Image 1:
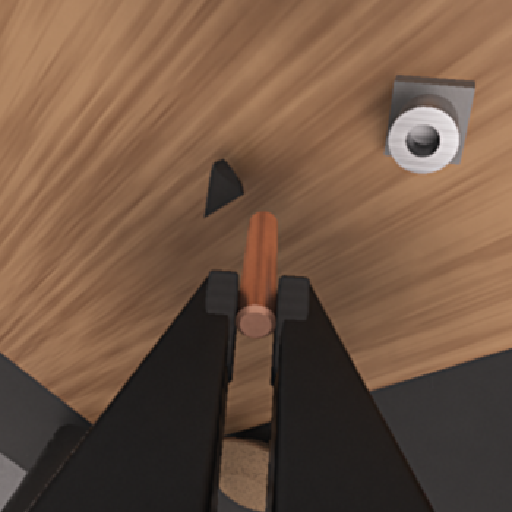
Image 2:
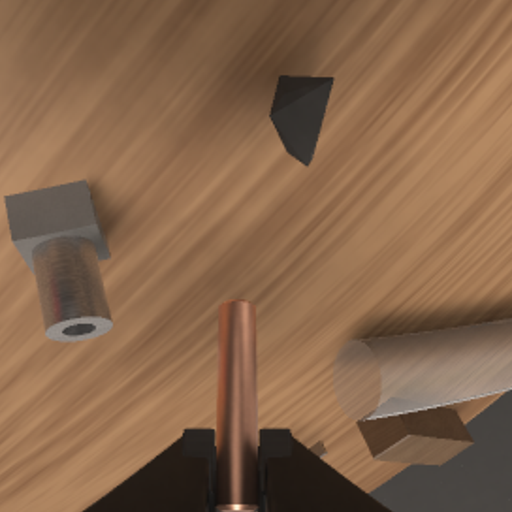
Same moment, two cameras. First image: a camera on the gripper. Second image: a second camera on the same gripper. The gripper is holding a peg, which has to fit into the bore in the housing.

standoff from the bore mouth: 10.7 mm
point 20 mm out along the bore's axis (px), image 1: [417, 164]
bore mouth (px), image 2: [79, 329]
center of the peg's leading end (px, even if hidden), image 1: [263, 223]
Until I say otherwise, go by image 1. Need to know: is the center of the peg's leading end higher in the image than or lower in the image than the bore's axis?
lower
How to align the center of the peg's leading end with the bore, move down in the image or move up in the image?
up
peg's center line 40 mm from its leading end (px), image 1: [255, 322]
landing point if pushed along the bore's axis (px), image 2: [221, 256]
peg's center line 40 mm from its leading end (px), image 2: [237, 508]
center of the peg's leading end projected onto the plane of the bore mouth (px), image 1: [276, 208]
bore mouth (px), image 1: [422, 140]
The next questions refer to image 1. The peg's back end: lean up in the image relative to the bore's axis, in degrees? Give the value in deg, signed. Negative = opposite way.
-3
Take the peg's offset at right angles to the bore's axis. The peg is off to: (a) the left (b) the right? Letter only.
a
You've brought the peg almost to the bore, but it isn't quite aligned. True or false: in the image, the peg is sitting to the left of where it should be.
True
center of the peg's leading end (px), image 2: [237, 304]
